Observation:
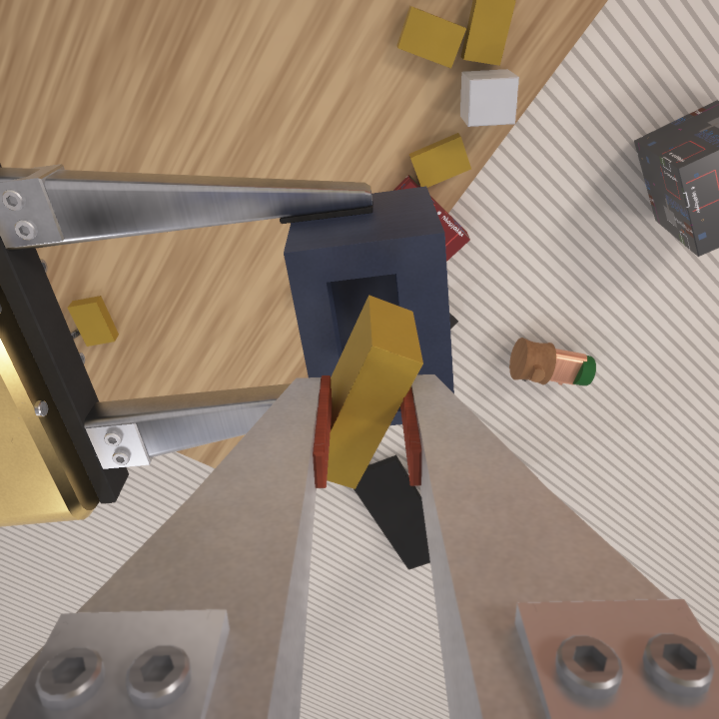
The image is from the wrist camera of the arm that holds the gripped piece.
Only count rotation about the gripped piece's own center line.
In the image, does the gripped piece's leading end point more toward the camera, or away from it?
Away
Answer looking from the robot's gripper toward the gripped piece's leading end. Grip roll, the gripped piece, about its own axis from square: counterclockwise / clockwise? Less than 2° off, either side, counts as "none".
Clockwise
